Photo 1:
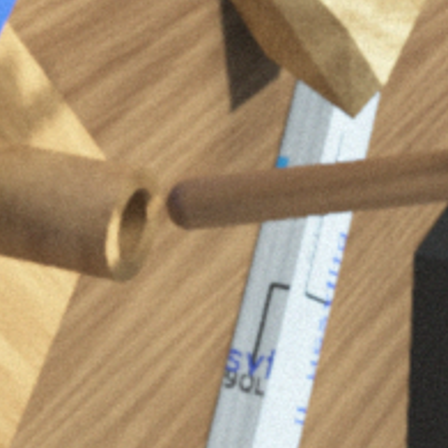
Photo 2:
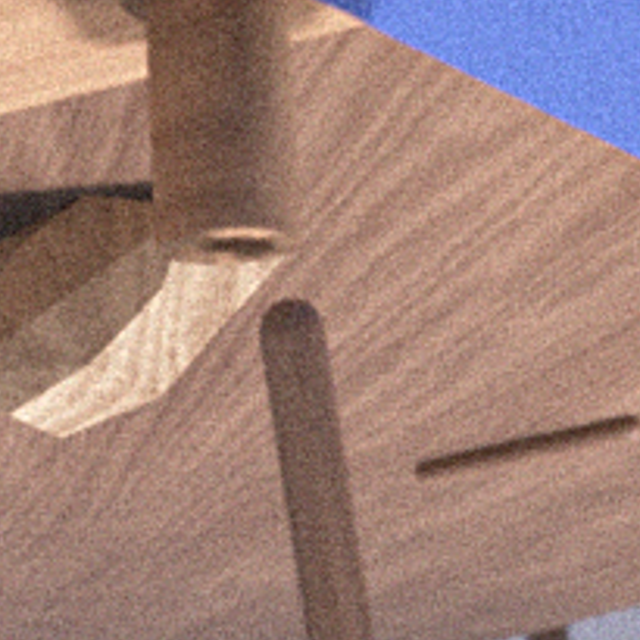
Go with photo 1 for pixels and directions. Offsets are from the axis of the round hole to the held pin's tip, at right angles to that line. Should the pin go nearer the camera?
No
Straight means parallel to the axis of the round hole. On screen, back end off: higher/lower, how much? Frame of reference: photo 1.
Higher, 17°
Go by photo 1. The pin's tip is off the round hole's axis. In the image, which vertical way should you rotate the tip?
Up
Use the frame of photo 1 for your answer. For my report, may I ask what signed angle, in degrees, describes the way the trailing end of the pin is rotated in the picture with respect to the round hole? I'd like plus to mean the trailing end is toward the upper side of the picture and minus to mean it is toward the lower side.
+17°
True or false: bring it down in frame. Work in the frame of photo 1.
True
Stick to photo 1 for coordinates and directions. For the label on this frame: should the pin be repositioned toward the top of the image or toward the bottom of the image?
Bottom
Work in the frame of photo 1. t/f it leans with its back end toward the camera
false
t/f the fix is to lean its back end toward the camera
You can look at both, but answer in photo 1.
true
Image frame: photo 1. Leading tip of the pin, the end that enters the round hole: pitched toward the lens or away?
Toward the lens
